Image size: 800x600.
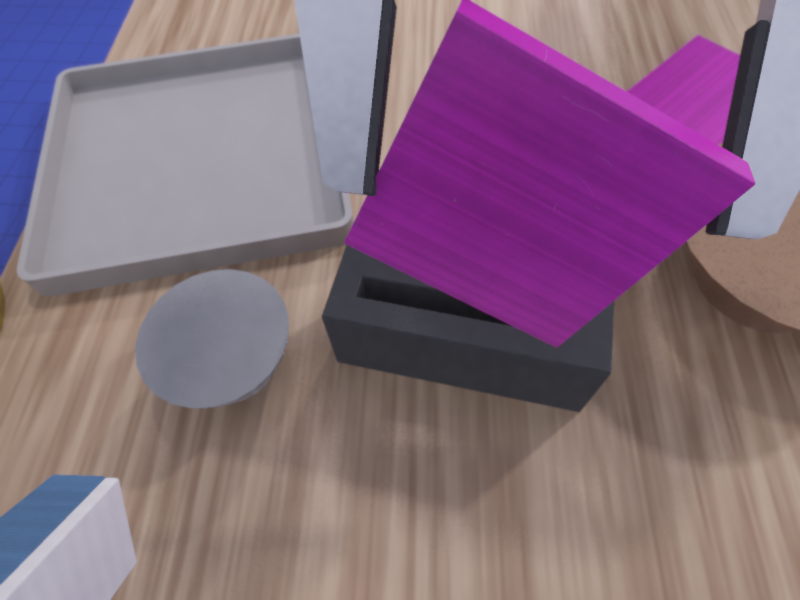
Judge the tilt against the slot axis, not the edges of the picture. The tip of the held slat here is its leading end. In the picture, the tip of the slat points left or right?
left
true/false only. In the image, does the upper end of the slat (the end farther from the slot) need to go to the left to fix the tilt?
true
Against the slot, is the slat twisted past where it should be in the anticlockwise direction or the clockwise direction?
clockwise
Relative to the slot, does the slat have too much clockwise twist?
Yes.
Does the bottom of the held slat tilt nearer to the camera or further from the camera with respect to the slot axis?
nearer
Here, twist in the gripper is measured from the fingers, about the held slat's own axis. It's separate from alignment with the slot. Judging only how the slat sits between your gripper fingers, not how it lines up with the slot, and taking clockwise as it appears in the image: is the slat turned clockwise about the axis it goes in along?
Yes
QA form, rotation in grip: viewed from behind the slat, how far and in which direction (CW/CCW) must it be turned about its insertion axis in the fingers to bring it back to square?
3° CCW
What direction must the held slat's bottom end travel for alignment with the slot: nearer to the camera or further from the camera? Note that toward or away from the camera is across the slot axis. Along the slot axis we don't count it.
further
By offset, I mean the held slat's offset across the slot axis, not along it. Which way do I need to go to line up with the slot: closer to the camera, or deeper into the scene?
Deeper into the scene.
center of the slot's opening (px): (455, 304)
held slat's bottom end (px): (455, 287)
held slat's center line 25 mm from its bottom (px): (513, 215)
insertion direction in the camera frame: [0.04, 0.50, 0.87]
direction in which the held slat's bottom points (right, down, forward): [-0.39, 0.56, 0.73]
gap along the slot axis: 23 mm
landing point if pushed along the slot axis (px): (451, 331)
